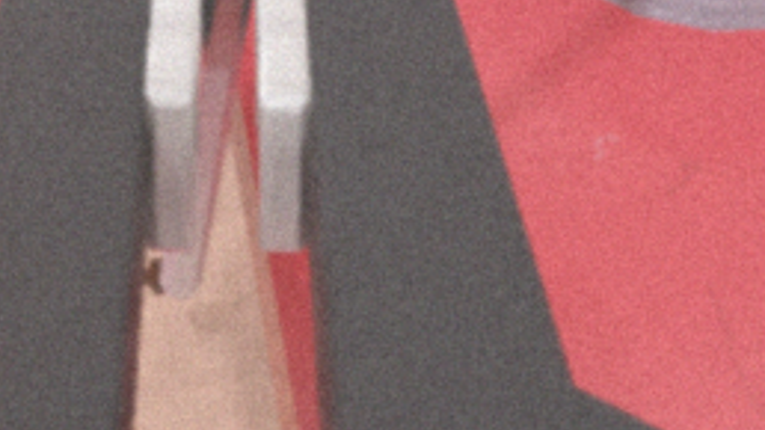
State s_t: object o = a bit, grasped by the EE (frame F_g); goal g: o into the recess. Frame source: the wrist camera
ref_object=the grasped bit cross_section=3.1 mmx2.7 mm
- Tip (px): (180, 284)
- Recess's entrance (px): (166, 275)
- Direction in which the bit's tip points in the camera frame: [-0.13, 0.56, 0.81]
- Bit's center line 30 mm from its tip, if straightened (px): (129, 55)
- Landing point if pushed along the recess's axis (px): (188, 318)
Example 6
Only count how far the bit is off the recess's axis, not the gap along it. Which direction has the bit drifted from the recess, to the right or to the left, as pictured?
It has drifted to the right.
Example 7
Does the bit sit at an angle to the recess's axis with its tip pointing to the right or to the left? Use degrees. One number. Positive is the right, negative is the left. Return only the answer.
-10.8
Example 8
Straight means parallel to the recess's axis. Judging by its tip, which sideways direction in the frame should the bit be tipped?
Right
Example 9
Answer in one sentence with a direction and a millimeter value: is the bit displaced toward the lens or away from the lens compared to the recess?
It is displaced 4.0 mm toward the lens.
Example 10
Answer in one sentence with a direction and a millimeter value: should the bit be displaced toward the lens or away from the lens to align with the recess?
It should be displaced 4.0 mm away from the lens.
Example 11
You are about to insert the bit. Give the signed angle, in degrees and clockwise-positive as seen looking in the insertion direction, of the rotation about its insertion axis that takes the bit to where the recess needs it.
-8.4°
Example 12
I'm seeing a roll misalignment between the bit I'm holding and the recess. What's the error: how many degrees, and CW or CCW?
8.4° CW
